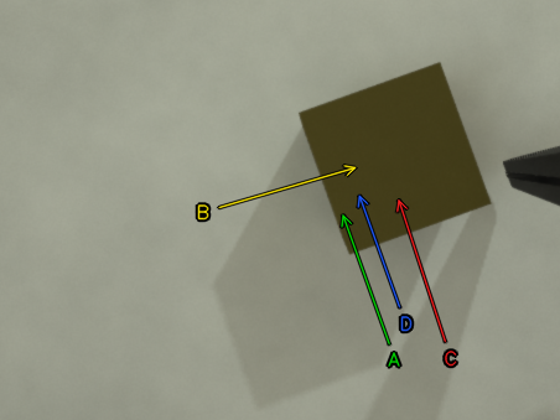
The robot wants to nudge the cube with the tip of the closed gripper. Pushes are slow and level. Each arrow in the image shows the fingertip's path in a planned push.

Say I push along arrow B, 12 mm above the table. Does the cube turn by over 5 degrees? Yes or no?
No
